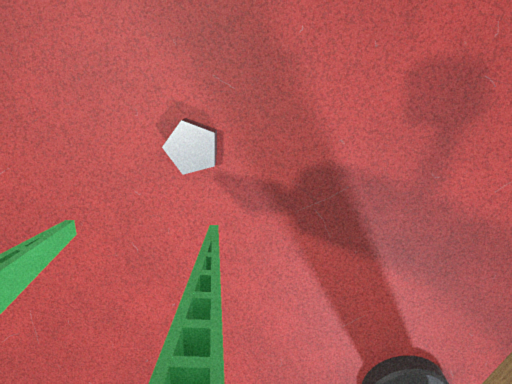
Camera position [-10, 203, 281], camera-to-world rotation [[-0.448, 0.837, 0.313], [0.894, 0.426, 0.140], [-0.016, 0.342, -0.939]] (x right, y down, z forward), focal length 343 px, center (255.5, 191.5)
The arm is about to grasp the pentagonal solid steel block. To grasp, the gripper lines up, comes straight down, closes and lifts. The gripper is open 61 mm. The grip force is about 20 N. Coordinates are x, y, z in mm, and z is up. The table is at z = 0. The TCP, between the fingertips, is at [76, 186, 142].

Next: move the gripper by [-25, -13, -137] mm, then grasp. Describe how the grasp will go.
It slips out as the fingers close.

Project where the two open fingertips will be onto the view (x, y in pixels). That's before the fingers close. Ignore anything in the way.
[155, 120] and [232, 122]
